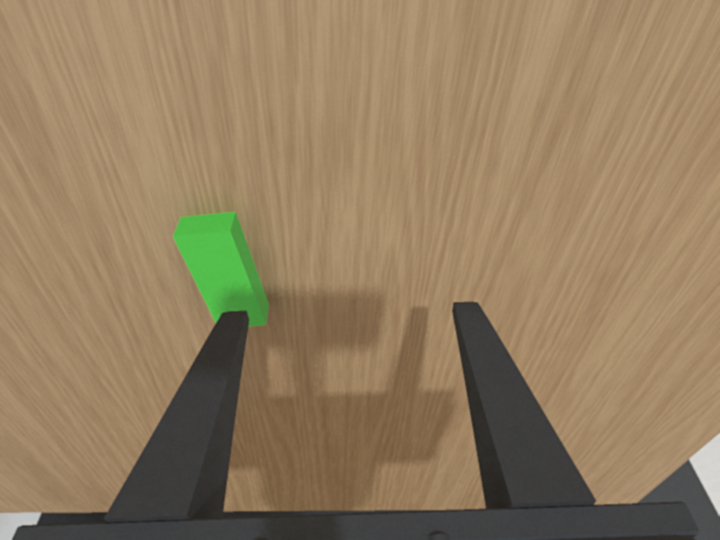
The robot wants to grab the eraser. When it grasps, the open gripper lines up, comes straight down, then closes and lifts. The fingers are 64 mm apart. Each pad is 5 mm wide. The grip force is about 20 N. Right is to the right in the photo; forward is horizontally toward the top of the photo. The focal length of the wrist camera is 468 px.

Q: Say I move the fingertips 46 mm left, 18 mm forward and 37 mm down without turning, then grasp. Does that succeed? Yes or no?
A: No

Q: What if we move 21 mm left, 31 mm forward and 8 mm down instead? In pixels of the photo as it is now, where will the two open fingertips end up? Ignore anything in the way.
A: (158, 220) and (387, 210)

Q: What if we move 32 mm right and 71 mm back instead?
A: (353, 424) and (506, 418)

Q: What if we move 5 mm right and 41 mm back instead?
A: (280, 386) and (451, 379)

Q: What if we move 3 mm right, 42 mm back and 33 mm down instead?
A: (283, 320) and (433, 314)

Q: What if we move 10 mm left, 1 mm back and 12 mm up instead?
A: (209, 349) and (426, 341)

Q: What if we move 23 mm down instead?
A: (258, 264) and (441, 256)

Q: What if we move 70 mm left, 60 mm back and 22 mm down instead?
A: (115, 368) and (262, 363)
